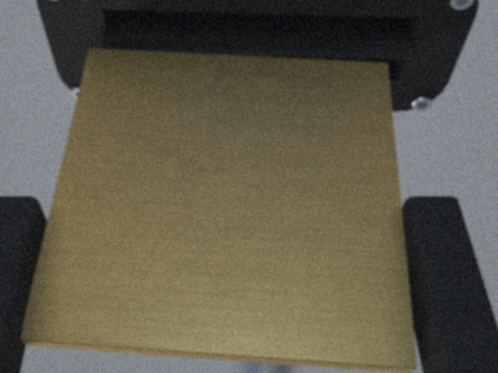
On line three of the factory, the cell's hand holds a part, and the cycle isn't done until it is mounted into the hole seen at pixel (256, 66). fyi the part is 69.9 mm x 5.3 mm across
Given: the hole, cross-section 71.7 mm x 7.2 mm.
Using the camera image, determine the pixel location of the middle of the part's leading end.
(236,61)
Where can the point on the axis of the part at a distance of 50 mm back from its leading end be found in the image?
(221,269)
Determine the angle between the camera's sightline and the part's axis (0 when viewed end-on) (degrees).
53.3 deg
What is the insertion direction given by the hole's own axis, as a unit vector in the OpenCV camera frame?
[0.04, -0.75, 0.66]
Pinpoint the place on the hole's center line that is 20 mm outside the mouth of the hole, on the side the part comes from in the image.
(255,128)
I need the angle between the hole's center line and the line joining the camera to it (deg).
43.9 deg
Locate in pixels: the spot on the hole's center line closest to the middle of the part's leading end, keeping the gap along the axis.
(255,76)
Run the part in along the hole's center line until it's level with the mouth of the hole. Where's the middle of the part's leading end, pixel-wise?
(236,51)
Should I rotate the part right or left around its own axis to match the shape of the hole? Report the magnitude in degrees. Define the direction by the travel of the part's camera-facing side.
0.0 deg
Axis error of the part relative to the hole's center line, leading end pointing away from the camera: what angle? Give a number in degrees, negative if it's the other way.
-9.8
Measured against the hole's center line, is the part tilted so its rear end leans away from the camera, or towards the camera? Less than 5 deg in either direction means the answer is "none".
Away
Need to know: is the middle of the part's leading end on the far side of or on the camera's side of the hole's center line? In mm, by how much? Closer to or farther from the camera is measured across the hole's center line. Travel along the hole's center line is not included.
Camera's side, 4.9 mm
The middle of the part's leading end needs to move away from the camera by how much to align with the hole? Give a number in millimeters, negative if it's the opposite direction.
4.9
